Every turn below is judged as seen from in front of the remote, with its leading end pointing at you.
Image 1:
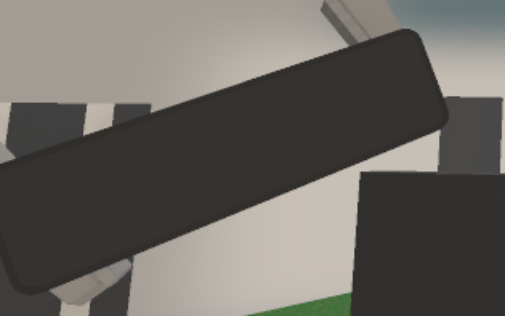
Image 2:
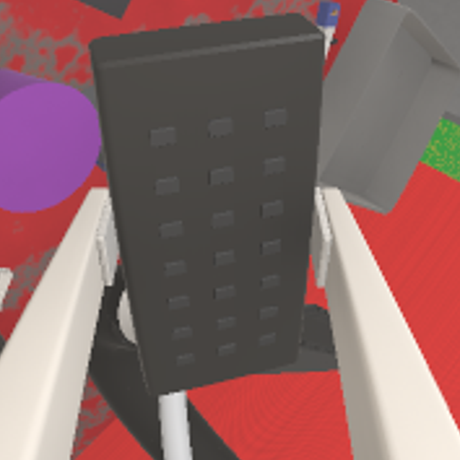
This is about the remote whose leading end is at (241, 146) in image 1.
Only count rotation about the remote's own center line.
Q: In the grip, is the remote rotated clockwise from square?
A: Yes
